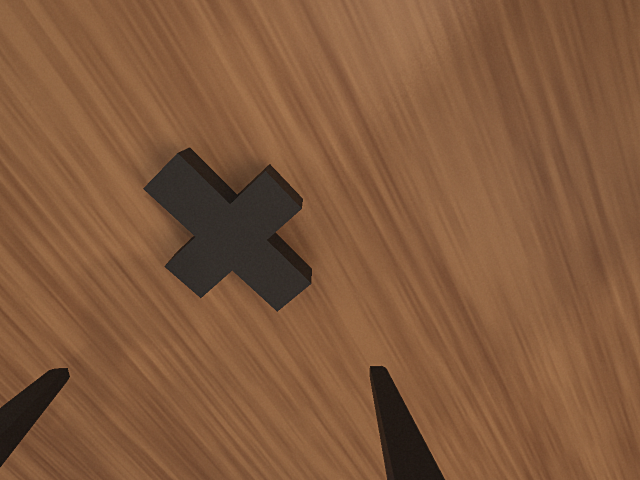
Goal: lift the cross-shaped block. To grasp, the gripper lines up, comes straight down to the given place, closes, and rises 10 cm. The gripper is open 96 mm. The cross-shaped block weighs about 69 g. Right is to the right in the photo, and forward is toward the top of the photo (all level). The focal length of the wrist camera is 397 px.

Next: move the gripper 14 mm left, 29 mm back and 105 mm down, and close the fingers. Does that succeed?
No

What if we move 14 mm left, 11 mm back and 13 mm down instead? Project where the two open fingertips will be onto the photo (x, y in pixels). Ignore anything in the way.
(57, 373) and (325, 371)

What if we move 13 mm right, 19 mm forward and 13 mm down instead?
(119, 300) and (406, 298)
